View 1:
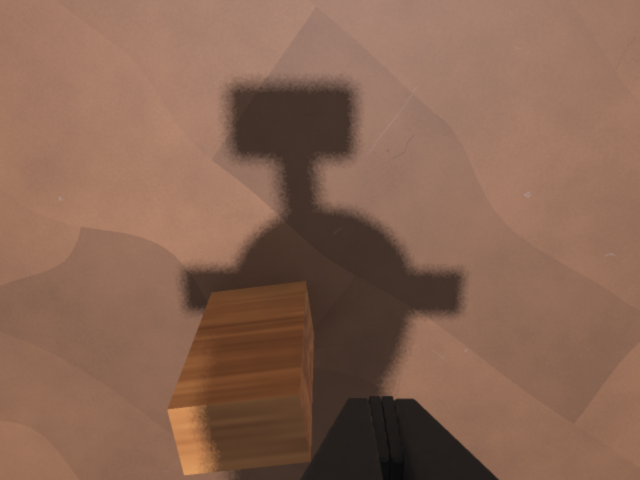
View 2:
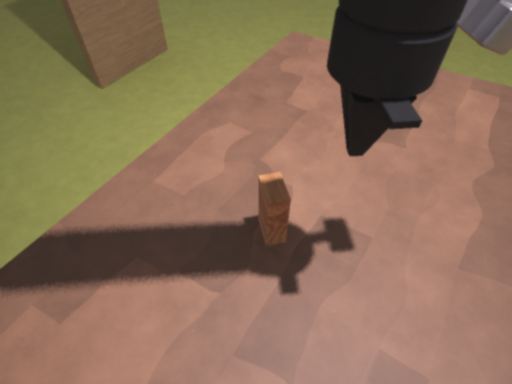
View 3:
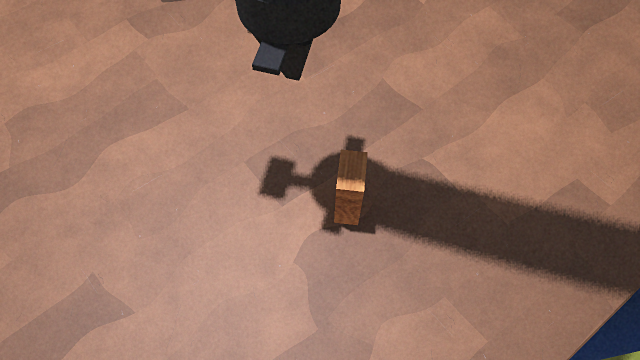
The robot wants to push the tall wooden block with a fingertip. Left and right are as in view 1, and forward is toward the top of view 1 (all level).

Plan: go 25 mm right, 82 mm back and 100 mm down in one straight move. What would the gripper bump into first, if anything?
Nothing
